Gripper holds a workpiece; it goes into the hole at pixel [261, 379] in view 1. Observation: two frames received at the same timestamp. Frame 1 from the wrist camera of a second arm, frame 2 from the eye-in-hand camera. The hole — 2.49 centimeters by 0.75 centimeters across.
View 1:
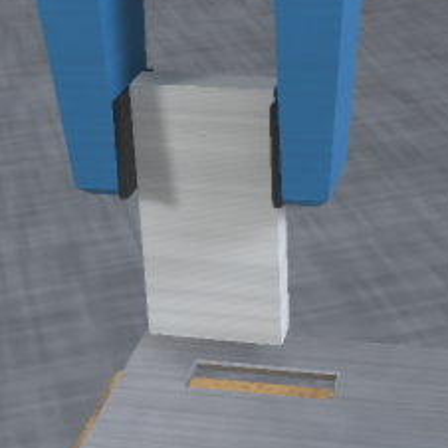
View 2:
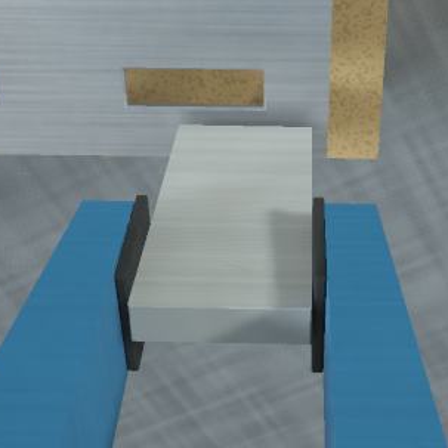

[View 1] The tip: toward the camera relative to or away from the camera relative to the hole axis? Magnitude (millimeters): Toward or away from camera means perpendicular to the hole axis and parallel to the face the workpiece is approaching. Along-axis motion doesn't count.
11 mm away
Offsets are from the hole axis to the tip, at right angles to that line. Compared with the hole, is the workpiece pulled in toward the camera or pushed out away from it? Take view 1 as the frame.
Pushed out
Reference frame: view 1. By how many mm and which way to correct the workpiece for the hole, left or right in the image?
7 mm right
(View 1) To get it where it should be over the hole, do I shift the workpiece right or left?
right
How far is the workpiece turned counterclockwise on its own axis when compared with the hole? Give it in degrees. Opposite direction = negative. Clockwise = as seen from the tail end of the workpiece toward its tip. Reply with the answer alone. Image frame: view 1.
0.0
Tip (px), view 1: [219, 330]
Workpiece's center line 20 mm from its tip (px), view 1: [213, 229]
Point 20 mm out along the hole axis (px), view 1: [255, 275]
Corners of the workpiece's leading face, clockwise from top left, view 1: [159, 315], [288, 327], [281, 346], [149, 334]
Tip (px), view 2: [245, 140]
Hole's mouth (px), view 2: [194, 89]
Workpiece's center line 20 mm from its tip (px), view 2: [236, 205]
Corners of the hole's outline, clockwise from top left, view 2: [123, 69], [263, 71], [264, 108], [126, 106]
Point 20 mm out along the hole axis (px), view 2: [179, 147]
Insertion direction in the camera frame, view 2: [0.00, -0.46, 0.89]
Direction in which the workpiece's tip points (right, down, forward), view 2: [0.01, -0.46, 0.89]
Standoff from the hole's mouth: 4 mm
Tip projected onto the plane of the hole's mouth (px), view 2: [246, 130]
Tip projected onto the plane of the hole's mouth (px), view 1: [220, 347]
